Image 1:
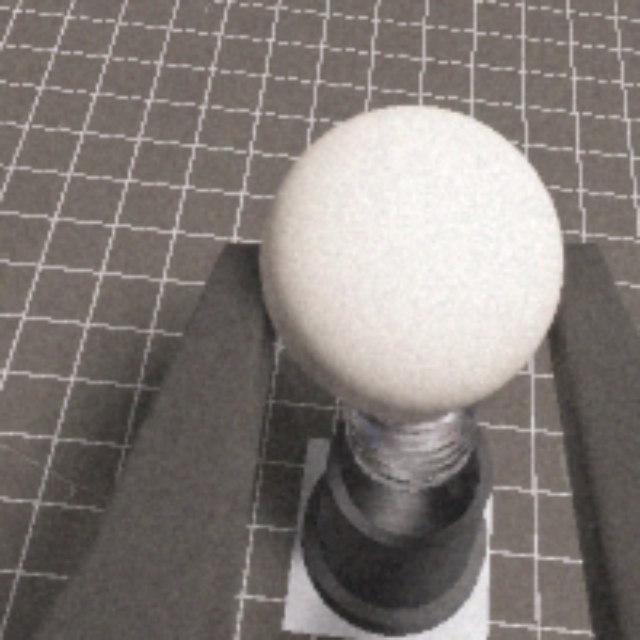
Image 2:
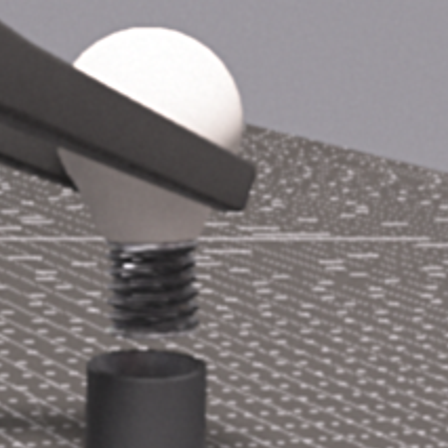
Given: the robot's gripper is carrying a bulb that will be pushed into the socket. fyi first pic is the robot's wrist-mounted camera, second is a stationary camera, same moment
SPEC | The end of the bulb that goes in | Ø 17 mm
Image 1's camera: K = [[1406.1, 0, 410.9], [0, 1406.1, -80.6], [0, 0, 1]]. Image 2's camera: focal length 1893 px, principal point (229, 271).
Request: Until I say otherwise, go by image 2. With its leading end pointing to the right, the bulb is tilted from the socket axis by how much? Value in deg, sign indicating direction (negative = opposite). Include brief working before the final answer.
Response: Leading end at (154, 332)
50 mm back along its center line: (146, 50)
If it were straight, that would be at (161, 52)
The difference has a component of 15.4 px to the left
At about 5.76 px/mm, that's 15.4 / 5.76 = 2.7 mm
Its back end leans asin(2.7 / 50) = 3° that way, so its leading end points to the right
Answer: 3

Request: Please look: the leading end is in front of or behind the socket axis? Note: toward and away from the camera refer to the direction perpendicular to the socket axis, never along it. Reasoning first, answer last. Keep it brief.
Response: Image 2: leading end at (154, 332), socket at (147, 364)
Image 1: leading end at (411, 431), socket at (410, 465)
Let g be the gap along the axis, d the offset away from image 2's camera, and s the offset to the right in image 2
s ≈ 1.2 mm
In image 2 it looks 5.8 mm out along the axis: 0.96 g + 0.27 d = 5.8
In image 1 it looks -0.9 mm across the axis (right is positive): -0.92 d + 0.38 s = -0.9
Solving: g = 5.6 mm, d = 1.5 mm
Answer: behind

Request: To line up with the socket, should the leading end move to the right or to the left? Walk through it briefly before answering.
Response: Leading end at (154, 332), socket at (147, 364)
Gap along the axis ≈ 5.6 mm
Pushed straight in, it lands at (153, 362)
Its miss has a component of 6.5 px to the right
Scale that way ≈ 5.61 px/mm
Offset = 6.5 / 5.61 = 1.2 mm
Answer: left

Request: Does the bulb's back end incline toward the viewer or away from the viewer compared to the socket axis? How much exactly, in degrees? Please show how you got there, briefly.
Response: If it were straight, the bulb would be seen about 76° from end-on
It's seen about 81° from end-on
Its back end leans 81 - 76 = 5° away from the viewer, so its leading end points toward the viewer
Answer: 5° away
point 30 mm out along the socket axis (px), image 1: (440, 340)
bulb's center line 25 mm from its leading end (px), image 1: (411, 320)
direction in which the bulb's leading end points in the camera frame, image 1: [0.00, 0.75, 0.66]
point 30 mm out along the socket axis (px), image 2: (151, 199)
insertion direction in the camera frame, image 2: [-0.03, 0.98, 0.22]
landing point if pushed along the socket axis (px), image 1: (406, 452)
